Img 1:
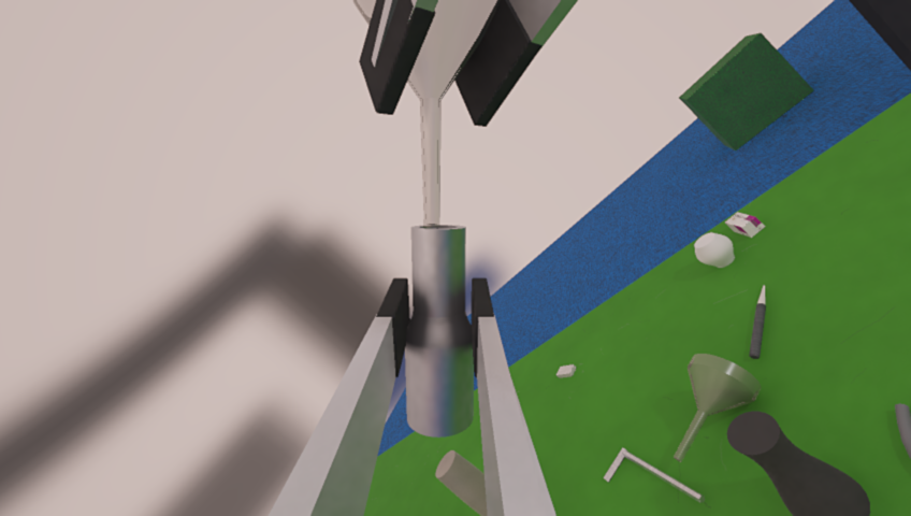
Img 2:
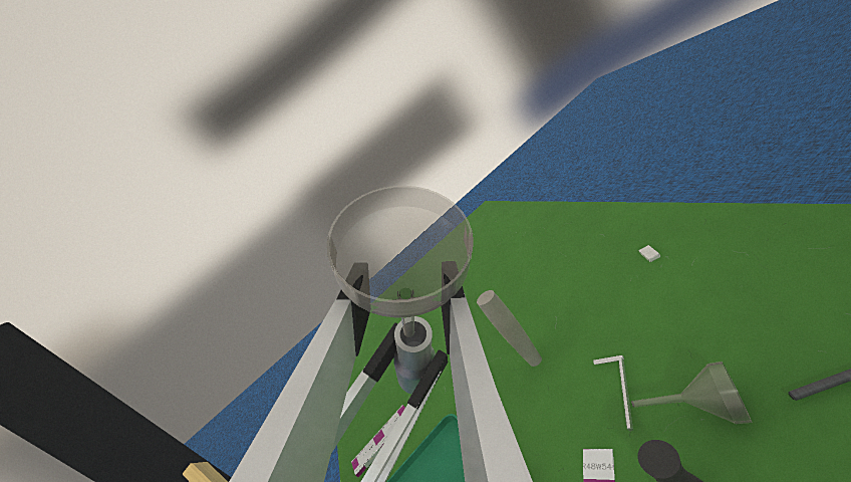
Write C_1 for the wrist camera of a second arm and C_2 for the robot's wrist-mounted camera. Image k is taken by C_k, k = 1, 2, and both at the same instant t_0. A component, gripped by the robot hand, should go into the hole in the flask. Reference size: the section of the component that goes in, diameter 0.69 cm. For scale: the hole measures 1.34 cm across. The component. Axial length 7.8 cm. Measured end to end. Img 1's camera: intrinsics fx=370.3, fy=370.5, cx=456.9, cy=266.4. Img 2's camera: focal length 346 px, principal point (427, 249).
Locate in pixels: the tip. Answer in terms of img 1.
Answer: (432, 226)

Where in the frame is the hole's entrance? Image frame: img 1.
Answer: (438, 226)

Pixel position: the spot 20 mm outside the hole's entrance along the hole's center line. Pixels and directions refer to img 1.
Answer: (437, 166)

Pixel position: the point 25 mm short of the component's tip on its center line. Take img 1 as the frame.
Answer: (431, 150)

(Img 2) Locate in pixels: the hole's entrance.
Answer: (413, 333)

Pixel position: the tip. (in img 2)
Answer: (409, 332)

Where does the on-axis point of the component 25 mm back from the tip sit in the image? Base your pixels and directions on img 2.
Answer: (407, 310)

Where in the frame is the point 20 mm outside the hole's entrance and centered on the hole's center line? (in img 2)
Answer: (412, 316)

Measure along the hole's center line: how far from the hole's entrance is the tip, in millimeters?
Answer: 0.2 mm

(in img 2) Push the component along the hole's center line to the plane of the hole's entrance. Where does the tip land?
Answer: (409, 332)

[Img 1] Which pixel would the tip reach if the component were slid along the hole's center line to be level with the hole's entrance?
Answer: (432, 227)
